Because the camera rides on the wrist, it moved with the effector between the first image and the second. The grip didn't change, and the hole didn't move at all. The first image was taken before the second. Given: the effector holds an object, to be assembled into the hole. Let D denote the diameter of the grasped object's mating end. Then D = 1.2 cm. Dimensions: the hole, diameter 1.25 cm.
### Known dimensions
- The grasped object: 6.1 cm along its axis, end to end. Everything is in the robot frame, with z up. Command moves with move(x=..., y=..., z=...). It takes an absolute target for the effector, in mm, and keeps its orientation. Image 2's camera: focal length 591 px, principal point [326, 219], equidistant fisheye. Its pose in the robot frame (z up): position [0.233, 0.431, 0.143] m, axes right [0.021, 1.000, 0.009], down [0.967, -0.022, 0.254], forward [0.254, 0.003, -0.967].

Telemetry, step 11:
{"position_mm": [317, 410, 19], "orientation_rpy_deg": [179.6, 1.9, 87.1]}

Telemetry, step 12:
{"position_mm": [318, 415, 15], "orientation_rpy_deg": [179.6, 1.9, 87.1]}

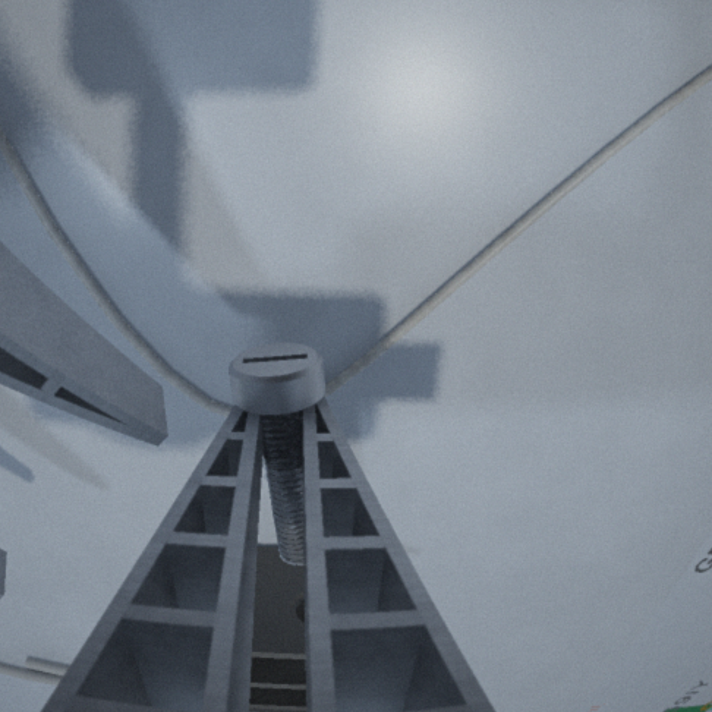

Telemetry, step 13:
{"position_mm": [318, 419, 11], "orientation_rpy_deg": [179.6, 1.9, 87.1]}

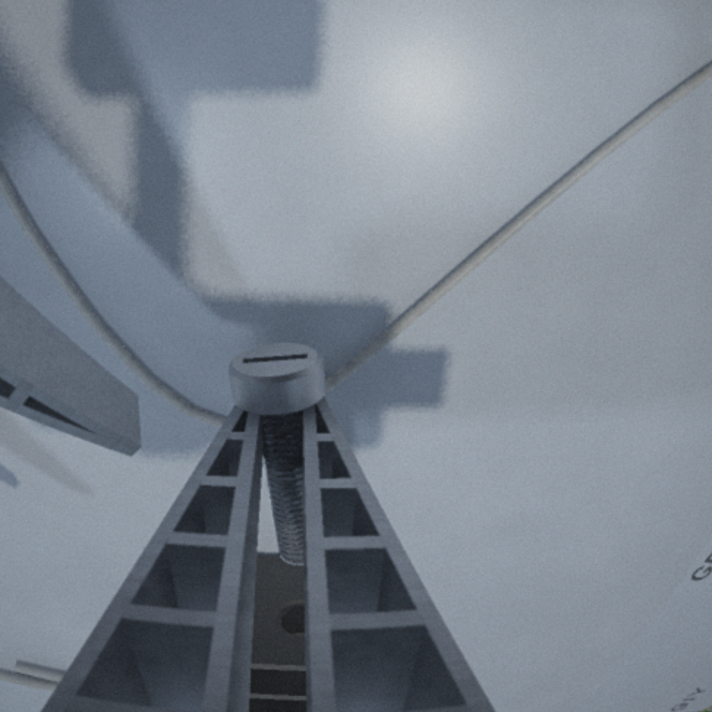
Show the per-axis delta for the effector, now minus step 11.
[1, 9, -8]
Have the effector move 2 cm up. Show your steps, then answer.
Now at [318, 419, 11]
Move by [0, 0, 20]
x: 318 + 0 = 318
y: 419 + 0 = 419
z: 11 + 20 = 31
Answer: move(x=318, y=419, z=31)
